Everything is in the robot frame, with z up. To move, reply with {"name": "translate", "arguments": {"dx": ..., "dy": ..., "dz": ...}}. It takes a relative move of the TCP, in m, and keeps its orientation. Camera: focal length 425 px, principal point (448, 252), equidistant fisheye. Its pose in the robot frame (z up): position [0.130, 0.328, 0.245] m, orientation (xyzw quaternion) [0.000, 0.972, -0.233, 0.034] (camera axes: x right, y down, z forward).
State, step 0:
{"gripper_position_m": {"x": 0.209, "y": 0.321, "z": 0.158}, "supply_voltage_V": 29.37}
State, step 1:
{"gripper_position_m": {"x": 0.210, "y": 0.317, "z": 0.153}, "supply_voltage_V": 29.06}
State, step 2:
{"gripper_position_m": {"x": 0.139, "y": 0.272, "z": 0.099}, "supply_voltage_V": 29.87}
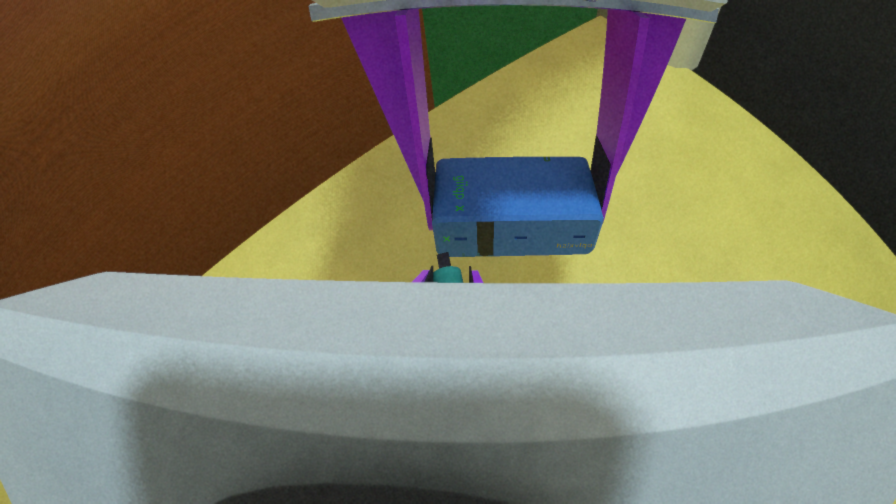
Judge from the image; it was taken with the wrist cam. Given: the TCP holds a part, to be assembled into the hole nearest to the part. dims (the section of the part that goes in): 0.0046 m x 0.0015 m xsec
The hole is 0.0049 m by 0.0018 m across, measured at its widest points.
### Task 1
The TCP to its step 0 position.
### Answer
{"name": "translate", "arguments": {"dx": 0.070, "dy": 0.049, "dz": 0.059}}

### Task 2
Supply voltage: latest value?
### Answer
29.87 V

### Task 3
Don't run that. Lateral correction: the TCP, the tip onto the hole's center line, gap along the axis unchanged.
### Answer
{"name": "translate", "arguments": {"dx": -0.007, "dy": 0.000, "dz": 0.000}}

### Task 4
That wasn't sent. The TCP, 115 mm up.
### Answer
{"name": "translate", "arguments": {"dx": 0.000, "dy": 0.000, "dz": 0.115}}
